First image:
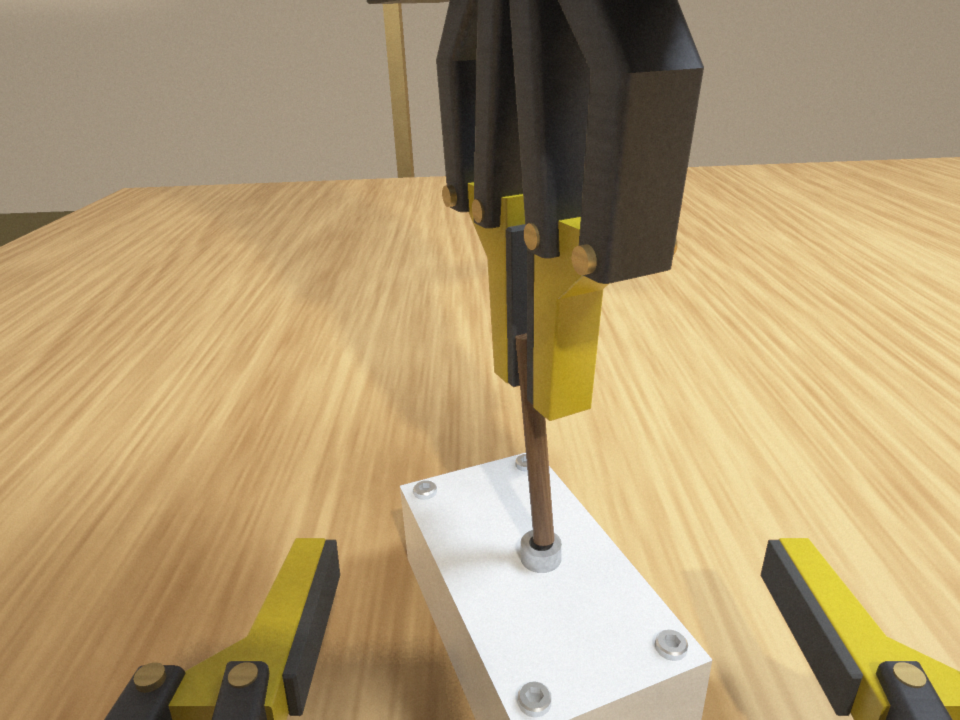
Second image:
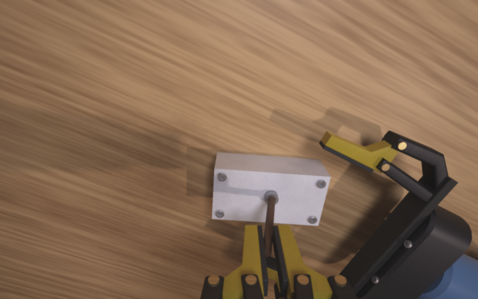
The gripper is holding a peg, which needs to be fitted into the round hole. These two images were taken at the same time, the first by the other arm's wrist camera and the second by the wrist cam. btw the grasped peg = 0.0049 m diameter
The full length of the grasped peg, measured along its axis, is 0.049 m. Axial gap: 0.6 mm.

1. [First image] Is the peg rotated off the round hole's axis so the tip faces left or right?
Right
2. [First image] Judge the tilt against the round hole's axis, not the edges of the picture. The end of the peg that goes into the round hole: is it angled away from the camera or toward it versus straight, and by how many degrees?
Toward the camera, 8°
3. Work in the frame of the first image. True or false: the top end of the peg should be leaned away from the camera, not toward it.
False
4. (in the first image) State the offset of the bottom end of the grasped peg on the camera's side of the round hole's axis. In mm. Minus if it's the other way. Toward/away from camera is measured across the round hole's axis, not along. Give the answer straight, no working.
-0.4
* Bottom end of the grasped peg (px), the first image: [544, 539]
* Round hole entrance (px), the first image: [541, 542]
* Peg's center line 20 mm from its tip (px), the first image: [537, 460]
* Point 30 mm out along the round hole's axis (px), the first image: [542, 432]
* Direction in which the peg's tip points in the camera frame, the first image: [0.10, 0.95, 0.31]
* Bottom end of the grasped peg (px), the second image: [271, 199]
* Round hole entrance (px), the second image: [271, 199]
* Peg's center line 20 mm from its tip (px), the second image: [270, 217]
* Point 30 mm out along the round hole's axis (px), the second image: [277, 230]
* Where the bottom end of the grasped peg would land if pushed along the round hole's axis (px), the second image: [271, 198]
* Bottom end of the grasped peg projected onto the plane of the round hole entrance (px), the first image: [544, 541]
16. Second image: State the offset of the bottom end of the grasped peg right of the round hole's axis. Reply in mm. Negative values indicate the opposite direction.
0.1
